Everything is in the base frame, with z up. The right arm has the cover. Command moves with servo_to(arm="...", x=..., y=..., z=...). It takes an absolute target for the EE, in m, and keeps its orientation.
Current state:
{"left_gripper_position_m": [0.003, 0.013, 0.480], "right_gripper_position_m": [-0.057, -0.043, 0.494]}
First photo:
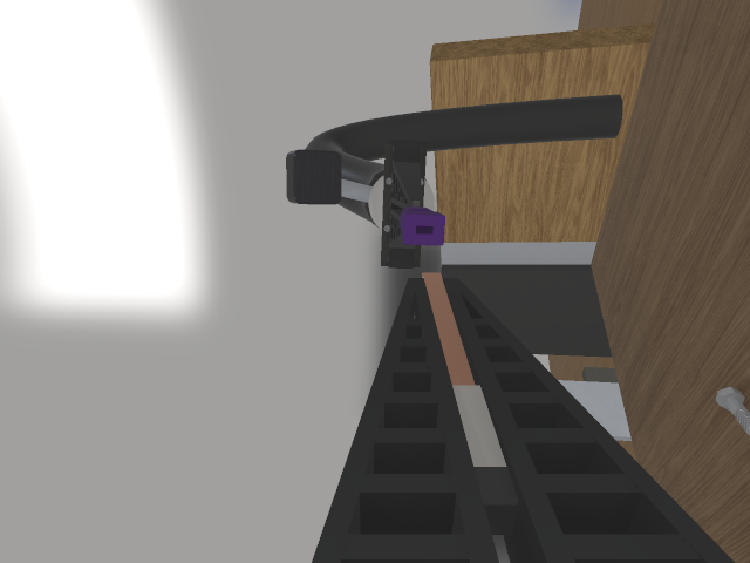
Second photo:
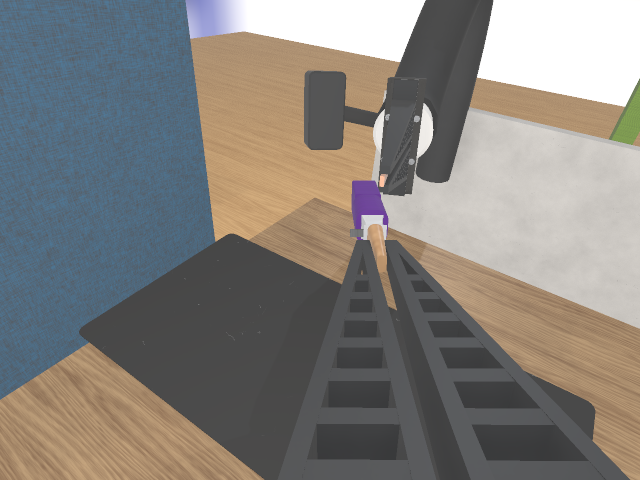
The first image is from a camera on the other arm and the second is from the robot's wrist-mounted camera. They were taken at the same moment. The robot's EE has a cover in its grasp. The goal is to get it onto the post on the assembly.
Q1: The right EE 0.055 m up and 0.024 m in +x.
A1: servo_to(arm="right", x=-0.033, y=-0.043, z=0.549)
